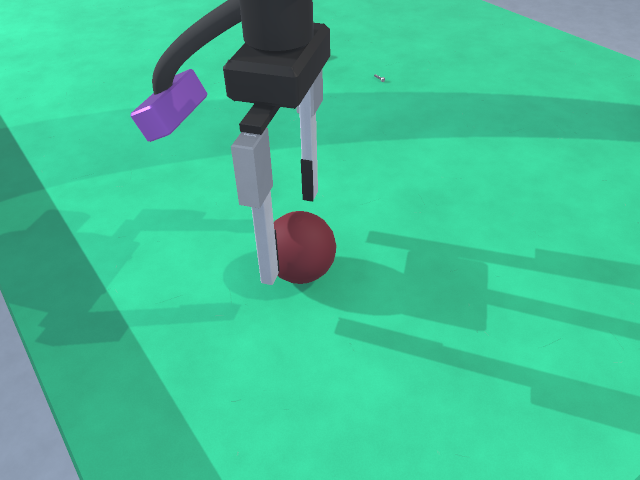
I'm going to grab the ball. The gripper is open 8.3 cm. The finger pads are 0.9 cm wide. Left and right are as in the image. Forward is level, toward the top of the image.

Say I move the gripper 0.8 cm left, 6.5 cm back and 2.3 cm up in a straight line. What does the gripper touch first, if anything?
The ball
